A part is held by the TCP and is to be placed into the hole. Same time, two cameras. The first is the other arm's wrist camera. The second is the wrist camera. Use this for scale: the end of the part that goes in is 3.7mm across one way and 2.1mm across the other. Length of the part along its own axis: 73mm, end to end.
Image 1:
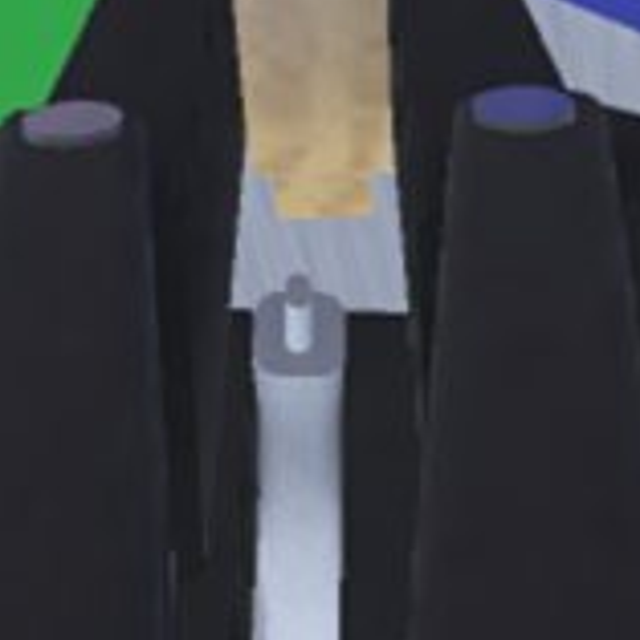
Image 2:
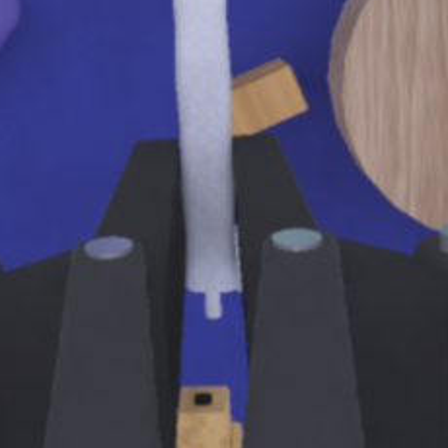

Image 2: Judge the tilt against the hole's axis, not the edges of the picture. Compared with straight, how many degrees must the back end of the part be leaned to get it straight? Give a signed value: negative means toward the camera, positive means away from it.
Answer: +3°
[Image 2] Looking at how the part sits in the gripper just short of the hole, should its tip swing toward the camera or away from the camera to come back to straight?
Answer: Its tip should swing 3° toward the camera.
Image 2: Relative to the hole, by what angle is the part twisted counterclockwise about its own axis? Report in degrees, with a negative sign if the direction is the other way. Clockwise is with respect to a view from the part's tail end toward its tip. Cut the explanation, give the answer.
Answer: +3
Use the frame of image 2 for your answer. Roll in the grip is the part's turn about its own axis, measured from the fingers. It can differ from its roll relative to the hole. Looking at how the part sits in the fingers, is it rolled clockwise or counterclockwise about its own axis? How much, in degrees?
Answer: 0 deg
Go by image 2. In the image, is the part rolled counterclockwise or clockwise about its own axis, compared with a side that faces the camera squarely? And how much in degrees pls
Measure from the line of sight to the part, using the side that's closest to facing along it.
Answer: Unclear from this view: somewhere between 23 deg clockwise and 13 deg counterclockwise. A closer look or another angle would help.
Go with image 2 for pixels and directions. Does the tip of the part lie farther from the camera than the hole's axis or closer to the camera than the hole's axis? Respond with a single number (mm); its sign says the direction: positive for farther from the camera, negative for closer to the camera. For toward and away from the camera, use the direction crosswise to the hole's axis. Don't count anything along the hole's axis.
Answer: -0.6
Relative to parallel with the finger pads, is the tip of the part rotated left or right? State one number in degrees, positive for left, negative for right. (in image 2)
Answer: +1
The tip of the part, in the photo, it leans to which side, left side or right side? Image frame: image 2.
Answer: left
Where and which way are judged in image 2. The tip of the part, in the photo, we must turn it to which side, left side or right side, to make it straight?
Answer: right
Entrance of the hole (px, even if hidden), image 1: (323, 175)
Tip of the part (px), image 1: (298, 290)
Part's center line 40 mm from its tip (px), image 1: (303, 578)
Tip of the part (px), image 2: (213, 312)
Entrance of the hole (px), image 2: (203, 399)
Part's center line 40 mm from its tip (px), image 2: (201, 42)
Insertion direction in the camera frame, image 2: [0.10, 0.98, 0.18]
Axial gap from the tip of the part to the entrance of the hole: 13.7 mm
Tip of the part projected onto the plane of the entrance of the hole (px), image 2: (220, 400)
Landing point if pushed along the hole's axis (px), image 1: (289, 180)
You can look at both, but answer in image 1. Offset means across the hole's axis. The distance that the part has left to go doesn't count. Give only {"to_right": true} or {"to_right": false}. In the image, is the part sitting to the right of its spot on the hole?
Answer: {"to_right": false}
